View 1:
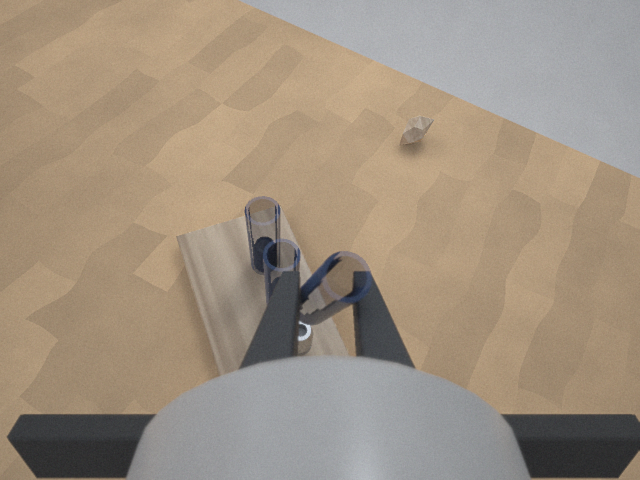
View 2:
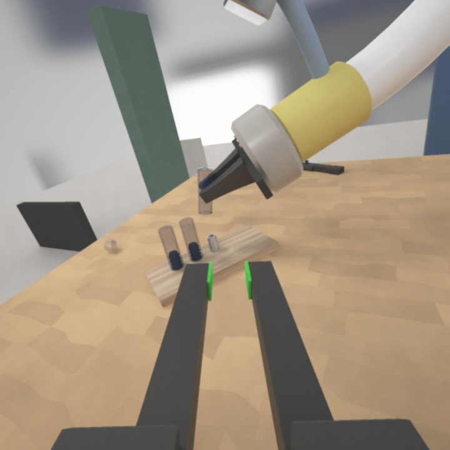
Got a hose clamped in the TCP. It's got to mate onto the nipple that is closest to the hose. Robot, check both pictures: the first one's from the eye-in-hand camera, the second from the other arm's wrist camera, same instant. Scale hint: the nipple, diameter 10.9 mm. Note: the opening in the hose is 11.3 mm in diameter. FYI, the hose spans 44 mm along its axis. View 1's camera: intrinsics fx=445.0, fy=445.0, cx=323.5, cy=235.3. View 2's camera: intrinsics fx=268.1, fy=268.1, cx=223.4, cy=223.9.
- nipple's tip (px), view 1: (300, 330)
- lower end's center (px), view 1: (311, 305)
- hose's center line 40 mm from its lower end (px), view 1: (342, 279)
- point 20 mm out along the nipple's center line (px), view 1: (302, 311)
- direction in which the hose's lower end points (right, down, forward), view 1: [-0.24, 0.32, 0.92]
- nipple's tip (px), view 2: (211, 235)
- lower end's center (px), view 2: (205, 213)
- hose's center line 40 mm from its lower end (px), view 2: (204, 172)
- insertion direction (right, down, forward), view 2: [0.19, 0.88, 0.44]
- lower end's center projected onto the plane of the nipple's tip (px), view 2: (210, 234)
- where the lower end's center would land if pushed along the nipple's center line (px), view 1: (307, 329)
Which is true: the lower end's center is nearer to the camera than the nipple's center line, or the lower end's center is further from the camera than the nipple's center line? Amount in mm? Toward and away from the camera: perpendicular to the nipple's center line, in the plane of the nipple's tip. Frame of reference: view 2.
further, 2.8 mm
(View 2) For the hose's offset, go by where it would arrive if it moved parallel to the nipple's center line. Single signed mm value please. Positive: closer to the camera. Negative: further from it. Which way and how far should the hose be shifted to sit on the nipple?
2.8
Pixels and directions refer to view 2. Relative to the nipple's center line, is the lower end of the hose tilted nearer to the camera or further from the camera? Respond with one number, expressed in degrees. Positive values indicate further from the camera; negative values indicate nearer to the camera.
-9
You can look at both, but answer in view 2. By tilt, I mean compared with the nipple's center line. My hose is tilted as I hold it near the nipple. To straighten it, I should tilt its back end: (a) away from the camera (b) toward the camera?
b
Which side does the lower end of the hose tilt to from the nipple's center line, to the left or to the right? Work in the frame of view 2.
left
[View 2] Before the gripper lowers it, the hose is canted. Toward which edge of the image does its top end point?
Right
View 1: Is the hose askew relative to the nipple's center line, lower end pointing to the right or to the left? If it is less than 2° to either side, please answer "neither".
left
